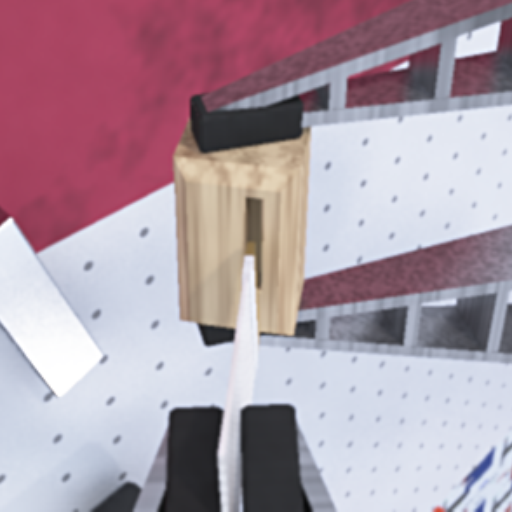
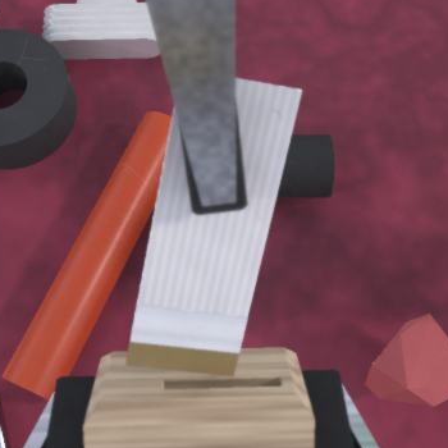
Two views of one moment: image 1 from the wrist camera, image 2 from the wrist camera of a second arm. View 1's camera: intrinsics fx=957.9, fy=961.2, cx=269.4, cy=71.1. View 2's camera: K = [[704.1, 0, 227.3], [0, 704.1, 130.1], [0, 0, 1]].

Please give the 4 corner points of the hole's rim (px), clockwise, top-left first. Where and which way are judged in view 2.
[163, 379], [279, 375], [281, 385], [162, 388]
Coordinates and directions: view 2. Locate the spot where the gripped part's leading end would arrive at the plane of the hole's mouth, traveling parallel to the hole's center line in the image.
[180, 385]
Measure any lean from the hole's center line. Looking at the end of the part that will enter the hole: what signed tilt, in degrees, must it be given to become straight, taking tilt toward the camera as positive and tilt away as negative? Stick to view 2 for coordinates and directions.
6°
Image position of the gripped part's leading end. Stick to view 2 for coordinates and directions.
[180, 368]
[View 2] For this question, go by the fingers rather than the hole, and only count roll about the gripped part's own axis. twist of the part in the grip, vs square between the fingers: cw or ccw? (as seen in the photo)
ccw
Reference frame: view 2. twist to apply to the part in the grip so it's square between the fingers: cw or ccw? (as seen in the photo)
cw
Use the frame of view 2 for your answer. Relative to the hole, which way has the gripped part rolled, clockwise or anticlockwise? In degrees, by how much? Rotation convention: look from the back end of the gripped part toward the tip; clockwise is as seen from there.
Anticlockwise, 5 degrees
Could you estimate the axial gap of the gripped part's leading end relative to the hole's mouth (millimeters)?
3 mm
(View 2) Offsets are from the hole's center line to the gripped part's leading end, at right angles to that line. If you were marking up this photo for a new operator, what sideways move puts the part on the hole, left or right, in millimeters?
Right, 6 mm
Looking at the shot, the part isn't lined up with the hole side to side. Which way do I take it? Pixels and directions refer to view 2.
Right
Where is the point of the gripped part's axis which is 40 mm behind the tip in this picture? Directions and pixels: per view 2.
[236, 107]
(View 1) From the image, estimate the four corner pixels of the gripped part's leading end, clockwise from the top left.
[247, 242], [254, 242], [259, 336], [252, 336]
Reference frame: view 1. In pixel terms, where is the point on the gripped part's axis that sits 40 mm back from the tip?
[229, 491]
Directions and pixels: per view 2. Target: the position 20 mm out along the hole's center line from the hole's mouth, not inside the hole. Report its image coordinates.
[221, 253]
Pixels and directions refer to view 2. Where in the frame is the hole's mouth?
[221, 382]
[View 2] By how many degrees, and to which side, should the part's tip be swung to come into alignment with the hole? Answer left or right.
11 degrees, right
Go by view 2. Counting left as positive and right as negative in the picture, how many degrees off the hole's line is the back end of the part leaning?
-11°
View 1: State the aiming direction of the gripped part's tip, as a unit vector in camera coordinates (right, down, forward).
[0.05, -0.32, 0.94]
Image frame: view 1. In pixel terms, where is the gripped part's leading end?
[253, 290]
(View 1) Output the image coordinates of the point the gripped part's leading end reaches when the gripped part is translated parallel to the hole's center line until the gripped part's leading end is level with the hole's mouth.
[256, 277]
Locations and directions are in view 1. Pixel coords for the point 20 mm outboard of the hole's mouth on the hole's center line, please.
[225, 347]
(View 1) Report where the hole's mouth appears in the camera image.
[252, 246]
